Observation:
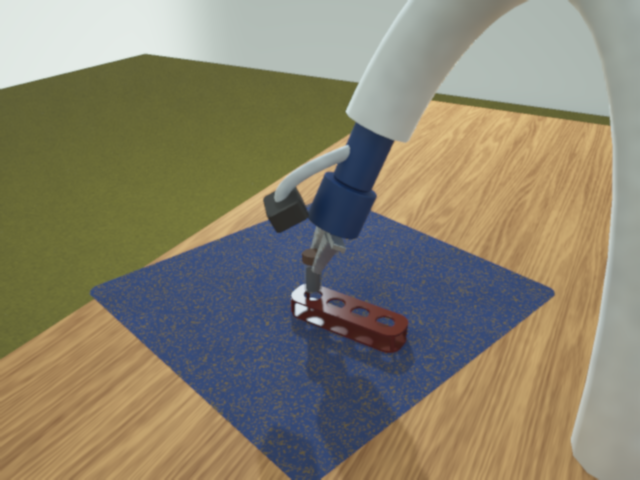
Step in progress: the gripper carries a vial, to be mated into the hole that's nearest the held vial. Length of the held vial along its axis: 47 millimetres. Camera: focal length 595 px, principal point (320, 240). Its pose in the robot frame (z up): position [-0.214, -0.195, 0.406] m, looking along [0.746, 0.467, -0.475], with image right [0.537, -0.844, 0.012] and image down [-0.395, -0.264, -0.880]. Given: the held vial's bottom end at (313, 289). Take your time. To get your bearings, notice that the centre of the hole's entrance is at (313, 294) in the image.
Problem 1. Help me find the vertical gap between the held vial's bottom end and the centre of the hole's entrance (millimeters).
6.8 mm
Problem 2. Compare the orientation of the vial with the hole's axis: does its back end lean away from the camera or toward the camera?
away
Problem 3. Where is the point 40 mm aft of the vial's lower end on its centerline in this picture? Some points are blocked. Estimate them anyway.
(313, 258)
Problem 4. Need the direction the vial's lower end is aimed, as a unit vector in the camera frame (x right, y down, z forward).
[-0.01, 0.92, 0.40]
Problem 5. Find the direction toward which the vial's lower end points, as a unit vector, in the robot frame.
[-0.06, -0.05, -1.00]
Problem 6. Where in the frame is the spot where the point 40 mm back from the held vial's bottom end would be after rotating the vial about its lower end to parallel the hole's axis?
(313, 259)
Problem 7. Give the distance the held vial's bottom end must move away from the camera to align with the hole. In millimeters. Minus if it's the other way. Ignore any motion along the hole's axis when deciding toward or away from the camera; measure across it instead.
0.8
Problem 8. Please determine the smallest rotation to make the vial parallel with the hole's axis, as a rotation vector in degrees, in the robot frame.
[3, -4, 0]
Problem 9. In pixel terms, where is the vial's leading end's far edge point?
(313, 286)
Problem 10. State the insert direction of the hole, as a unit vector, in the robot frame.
[0.00, 0.00, -1.00]
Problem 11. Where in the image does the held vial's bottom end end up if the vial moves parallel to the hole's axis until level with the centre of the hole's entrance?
(313, 294)
